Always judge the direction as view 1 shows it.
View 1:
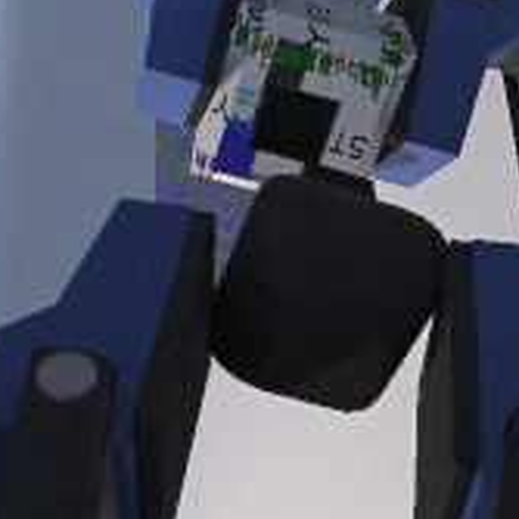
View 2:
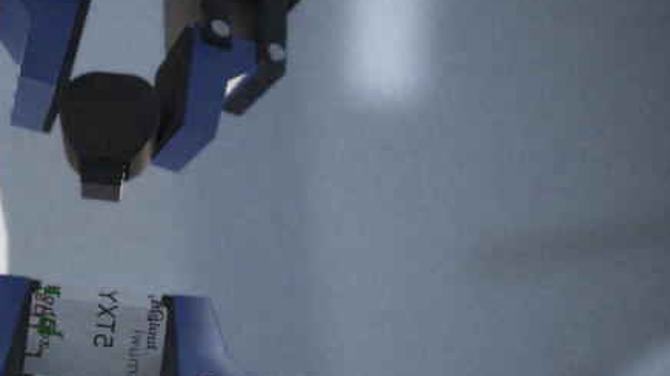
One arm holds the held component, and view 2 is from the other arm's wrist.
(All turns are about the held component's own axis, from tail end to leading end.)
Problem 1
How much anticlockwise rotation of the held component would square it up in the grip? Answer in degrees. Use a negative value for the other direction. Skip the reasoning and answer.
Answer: 15.7
